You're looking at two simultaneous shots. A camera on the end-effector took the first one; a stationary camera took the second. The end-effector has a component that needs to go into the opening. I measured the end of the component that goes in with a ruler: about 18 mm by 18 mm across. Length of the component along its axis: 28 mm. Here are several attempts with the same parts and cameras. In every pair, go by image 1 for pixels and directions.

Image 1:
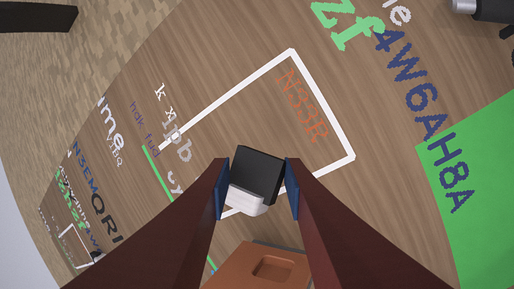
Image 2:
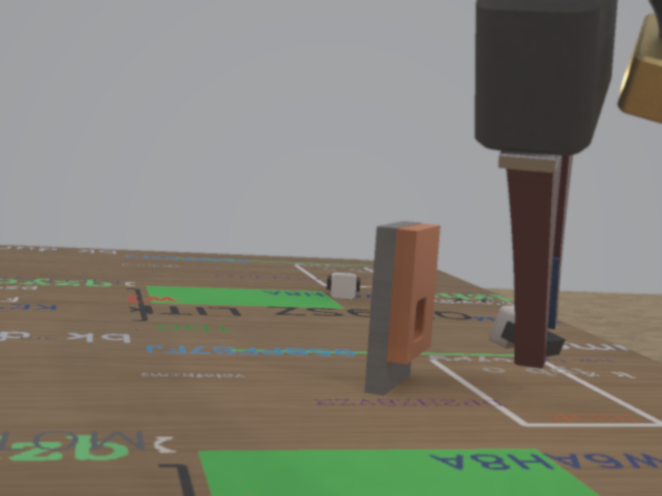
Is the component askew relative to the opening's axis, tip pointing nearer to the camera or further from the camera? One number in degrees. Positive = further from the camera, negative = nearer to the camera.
-10

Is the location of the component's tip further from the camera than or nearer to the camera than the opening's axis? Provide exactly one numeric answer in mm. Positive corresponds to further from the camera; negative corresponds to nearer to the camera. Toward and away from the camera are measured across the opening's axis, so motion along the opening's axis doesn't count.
5.4

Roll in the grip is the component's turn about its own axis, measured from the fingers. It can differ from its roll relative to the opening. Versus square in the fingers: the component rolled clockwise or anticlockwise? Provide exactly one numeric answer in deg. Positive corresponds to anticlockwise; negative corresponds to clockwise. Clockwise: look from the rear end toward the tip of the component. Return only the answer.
-26

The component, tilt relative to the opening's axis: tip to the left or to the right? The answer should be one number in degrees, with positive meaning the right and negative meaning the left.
-18
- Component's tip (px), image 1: [245, 207]
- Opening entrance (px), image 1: [273, 267]
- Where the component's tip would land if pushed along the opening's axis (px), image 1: [247, 261]

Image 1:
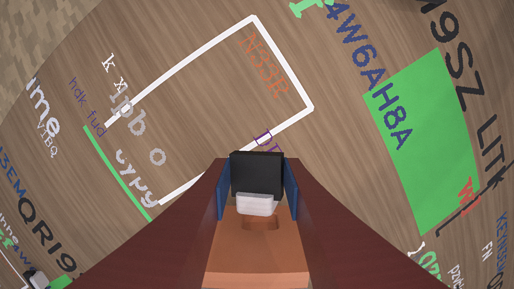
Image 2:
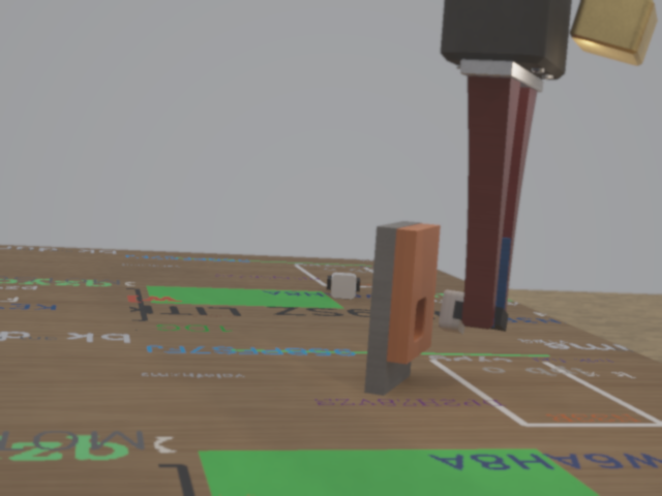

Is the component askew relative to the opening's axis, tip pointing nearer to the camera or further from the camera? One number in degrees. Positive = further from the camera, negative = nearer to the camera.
-2

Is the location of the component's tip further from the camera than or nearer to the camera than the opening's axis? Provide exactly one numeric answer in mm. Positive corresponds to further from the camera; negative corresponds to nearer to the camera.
-5.4

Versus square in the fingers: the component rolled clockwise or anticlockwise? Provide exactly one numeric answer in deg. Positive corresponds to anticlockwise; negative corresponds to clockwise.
-16

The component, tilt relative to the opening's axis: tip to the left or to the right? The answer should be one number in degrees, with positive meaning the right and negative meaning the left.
1
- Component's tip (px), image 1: [258, 207]
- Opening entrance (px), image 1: [260, 220]
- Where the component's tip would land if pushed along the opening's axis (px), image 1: [258, 225]
